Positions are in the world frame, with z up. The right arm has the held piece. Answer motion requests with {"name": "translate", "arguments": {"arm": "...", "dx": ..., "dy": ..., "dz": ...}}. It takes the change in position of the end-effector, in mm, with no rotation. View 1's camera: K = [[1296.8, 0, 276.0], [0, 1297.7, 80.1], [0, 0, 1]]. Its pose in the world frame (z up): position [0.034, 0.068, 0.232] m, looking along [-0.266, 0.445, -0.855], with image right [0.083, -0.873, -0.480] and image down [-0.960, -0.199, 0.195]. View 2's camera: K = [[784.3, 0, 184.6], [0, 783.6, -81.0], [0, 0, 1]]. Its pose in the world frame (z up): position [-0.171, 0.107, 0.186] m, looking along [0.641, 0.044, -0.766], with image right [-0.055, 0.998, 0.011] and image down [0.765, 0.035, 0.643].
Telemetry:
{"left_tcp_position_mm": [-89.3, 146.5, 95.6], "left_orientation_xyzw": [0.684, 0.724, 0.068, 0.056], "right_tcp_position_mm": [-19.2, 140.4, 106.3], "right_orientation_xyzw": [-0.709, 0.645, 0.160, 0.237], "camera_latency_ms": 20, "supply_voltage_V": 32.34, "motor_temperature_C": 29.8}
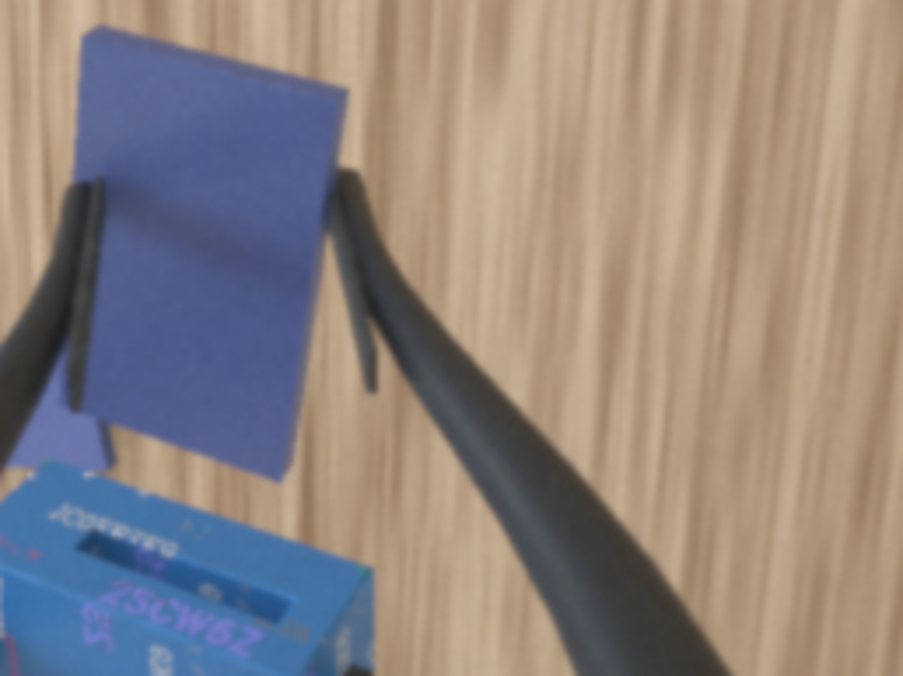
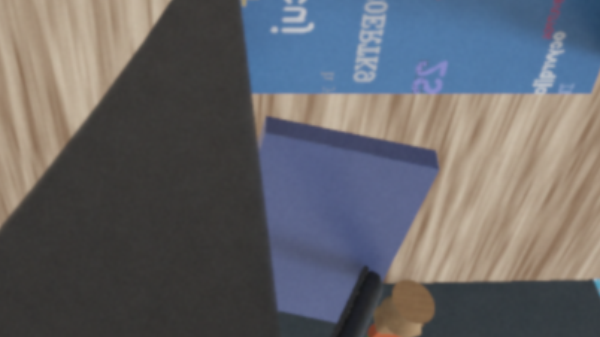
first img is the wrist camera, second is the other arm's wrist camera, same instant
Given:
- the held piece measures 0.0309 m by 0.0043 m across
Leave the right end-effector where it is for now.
{"name": "translate", "arguments": {"arm": "right", "dx": 0.0, "dy": 0.0, "dz": 0.0}}

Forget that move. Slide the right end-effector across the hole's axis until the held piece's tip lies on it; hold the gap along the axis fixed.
{"name": "translate", "arguments": {"arm": "right", "dx": 0.0, "dy": 0.0, "dz": 0.2}}
